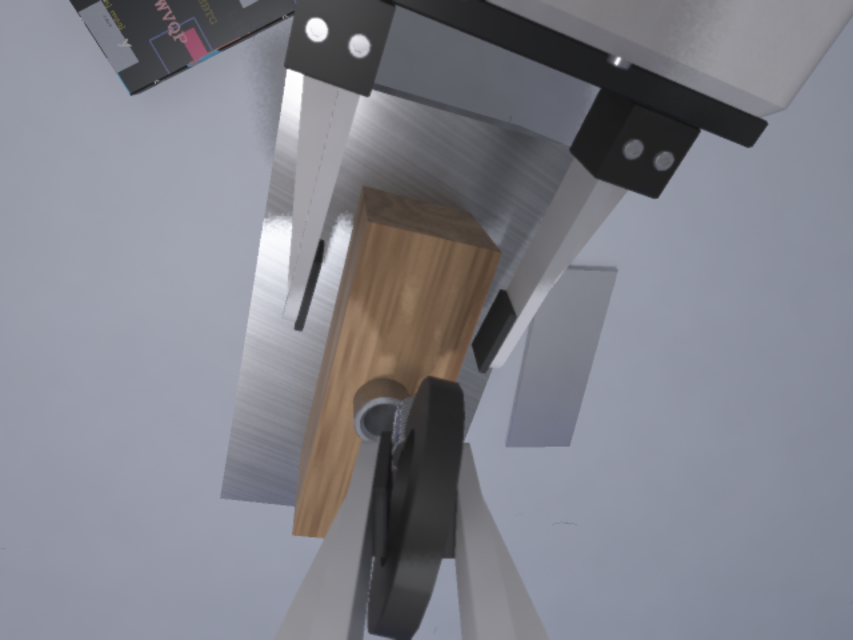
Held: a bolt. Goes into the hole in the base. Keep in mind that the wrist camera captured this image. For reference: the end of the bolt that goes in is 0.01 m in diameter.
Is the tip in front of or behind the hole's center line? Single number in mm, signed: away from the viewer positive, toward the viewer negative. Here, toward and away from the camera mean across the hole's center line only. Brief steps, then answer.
Tip at (415, 413), hole at (384, 423)
Gap along the axis ≈ 9.1 mm
Pushed straight in, it lands at (410, 393)
Its miss has a component of 25.4 px toward the viewer
Scale that way ≈ 3.06 px/mm
Offset = 25.4 / 3.06 = 8.3 mm
=> -8.3
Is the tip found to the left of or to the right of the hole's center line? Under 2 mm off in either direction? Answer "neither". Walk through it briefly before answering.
Tip at (415, 413), hole at (384, 423)
Gap along the axis ≈ 9.1 mm
Pushed straight in, it lands at (410, 393)
Its miss has a component of 31.0 px to the right
Scale that way ≈ 3.76 px/mm
Offset = 31.0 / 3.76 = 8.2 mm
=> right
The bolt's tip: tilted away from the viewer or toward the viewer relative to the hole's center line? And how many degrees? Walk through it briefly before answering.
Tip at (415, 413)
50 mm back along its center line: (412, 548)
If it were straight, that would be at (451, 596)
The difference has a component of 46.3 px toward the viewer
At about 4.15 px/mm, that's 46.3 / 4.15 = 11.2 mm
Its back end leans asin(11.2 / 50) = 13° that way, so its tip points away from the viewer
=> away, 13°
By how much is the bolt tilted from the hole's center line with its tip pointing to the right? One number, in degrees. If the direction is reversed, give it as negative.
6
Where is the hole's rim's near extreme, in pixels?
(381, 407)
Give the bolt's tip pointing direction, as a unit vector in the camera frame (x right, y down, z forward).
[0.01, -0.25, 0.97]
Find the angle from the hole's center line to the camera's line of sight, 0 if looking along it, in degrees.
38°
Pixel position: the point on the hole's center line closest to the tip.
(386, 445)
